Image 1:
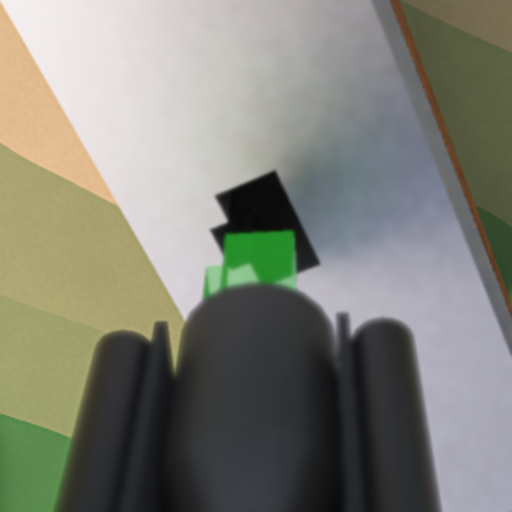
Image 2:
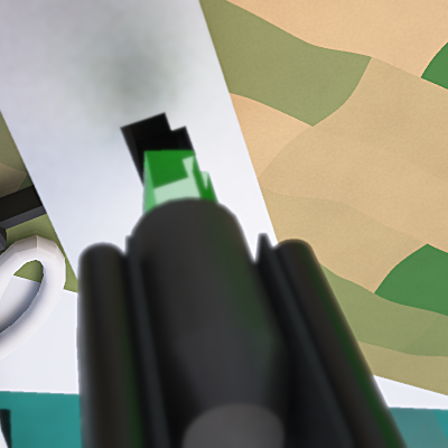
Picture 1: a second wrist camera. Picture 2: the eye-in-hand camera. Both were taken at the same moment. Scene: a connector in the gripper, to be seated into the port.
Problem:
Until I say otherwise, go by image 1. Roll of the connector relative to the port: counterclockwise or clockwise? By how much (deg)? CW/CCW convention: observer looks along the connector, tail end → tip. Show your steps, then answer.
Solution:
Across its tip, its midline runs from (219, 286) to (307, 282)
Matched to the port, that would run from (224, 299) to (304, 268)
So it's rolled about 21° clockwise
So: clockwise, 21°

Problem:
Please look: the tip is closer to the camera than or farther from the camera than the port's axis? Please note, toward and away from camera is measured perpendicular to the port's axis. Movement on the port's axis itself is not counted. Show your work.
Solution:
Image 1: tip at (263, 284), port at (268, 230)
Image 2: tip at (167, 186), port at (154, 152)
Let g be the gap along the axis, d the offset away from image 1's camera, and s the offset to the right in image 1
s ≈ -0.3 mm
In image 1 it looks 5.3 mm out along the axis: 0.45 g + 0.89 d = 5.3
In image 2 it looks 4.8 mm out along the axis: 0.53 g - 0.79 d - 0.29 s = 4.8
Solving: g = 10.1 mm, d = 0.8 mm
So: farther
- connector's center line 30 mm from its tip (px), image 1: (256, 470)
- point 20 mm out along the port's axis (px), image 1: (265, 328)
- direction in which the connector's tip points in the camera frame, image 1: [0.02, -0.60, 0.80]
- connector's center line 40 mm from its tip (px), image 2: (227, 431)
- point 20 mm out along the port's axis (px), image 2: (174, 235)
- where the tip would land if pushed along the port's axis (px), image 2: (157, 148)
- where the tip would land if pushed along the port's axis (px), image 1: (265, 237)
